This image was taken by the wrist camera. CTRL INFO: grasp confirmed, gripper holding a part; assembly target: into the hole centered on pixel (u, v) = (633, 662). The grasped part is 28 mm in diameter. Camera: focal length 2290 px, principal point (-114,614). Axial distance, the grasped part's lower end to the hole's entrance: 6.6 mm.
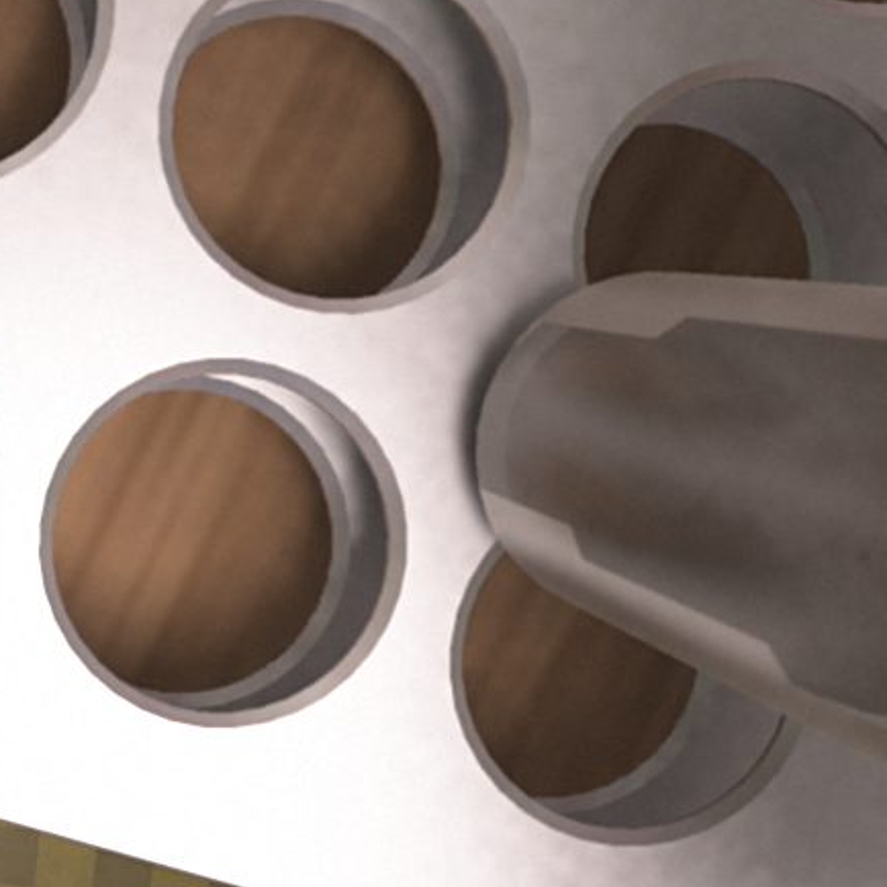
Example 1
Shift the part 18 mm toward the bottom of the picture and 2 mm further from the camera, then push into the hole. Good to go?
Not yet. Swing the part's rear end 8 degrees toward the top of the picture, pivoting on its tip. Then make that move, and push it straight in.
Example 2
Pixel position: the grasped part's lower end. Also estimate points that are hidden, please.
(643,445)
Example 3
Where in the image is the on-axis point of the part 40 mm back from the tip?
(860,506)
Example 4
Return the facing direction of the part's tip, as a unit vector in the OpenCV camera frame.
[-0.02, -0.17, 0.99]
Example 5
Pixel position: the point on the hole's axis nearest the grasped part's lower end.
(661,667)
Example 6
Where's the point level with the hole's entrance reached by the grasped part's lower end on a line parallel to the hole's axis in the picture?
(616,447)
